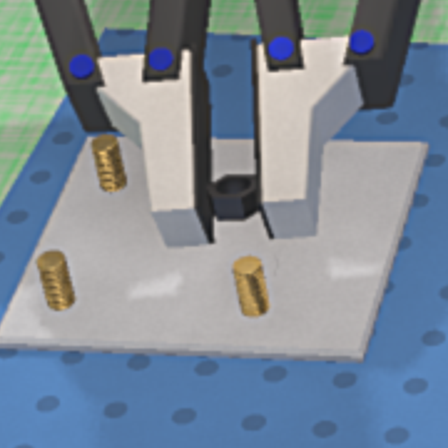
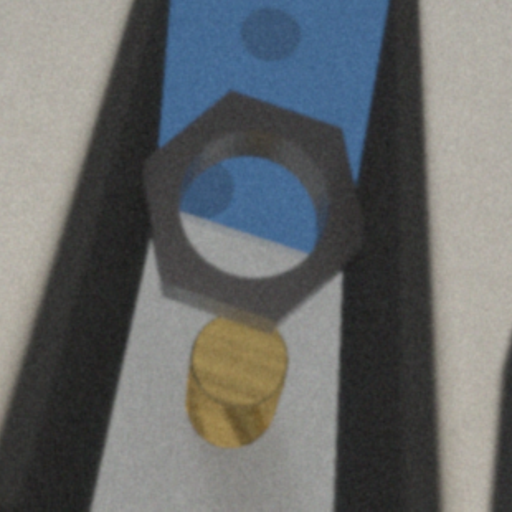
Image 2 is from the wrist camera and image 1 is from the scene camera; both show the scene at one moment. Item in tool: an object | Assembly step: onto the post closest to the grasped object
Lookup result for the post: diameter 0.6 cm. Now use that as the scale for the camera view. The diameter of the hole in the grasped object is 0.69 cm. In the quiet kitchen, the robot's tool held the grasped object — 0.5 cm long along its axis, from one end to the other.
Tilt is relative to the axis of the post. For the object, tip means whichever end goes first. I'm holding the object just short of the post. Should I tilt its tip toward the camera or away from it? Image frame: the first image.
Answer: Away from the camera.
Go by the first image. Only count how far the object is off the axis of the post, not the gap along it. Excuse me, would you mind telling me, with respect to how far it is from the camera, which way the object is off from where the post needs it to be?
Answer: Too near the camera
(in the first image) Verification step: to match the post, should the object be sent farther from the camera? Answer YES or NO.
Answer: YES
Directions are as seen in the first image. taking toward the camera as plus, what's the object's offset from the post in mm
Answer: +2.6 mm
